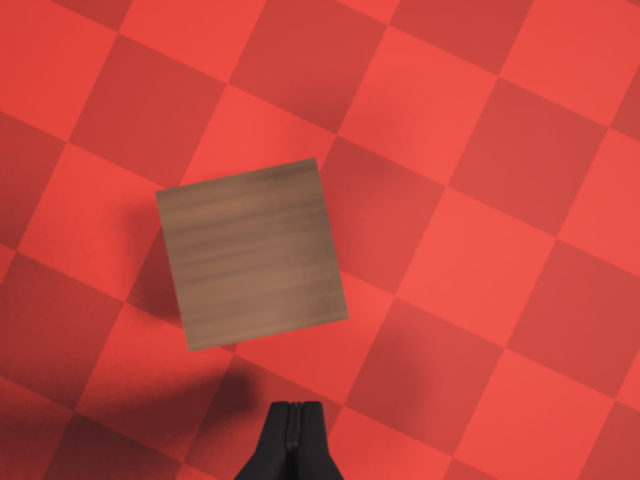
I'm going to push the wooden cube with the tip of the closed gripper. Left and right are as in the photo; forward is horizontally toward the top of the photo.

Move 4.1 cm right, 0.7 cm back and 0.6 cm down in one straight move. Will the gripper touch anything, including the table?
No
